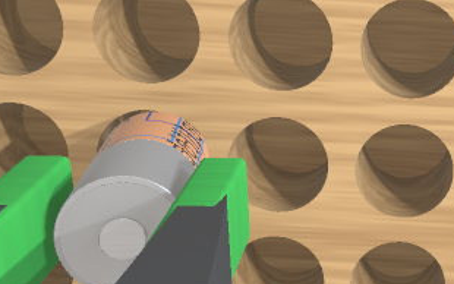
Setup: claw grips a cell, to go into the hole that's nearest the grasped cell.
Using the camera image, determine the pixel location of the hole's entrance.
(148, 158)
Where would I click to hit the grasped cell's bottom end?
(156, 159)
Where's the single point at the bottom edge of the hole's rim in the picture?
(153, 205)
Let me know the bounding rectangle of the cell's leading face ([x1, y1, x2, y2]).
[102, 111, 208, 206]
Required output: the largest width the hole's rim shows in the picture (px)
105 px
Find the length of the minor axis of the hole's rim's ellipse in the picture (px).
94 px
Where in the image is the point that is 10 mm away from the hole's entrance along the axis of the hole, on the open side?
(135, 170)
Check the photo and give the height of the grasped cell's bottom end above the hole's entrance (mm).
7 mm
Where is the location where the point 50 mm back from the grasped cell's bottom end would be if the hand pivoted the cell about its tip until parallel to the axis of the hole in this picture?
(78, 236)
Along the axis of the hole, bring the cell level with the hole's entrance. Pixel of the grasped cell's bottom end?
(164, 152)
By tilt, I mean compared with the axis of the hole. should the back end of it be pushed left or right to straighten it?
left
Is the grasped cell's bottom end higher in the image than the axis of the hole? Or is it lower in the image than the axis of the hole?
higher
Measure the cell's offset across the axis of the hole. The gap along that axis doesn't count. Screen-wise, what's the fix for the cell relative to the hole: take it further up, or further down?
Take it further down on the screen.
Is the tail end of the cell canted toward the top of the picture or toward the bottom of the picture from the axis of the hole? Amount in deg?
down, 0.9°
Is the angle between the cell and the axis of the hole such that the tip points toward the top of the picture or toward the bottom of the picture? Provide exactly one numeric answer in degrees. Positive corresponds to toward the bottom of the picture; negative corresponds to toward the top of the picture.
-0.9
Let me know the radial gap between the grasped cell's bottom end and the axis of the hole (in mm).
5 mm
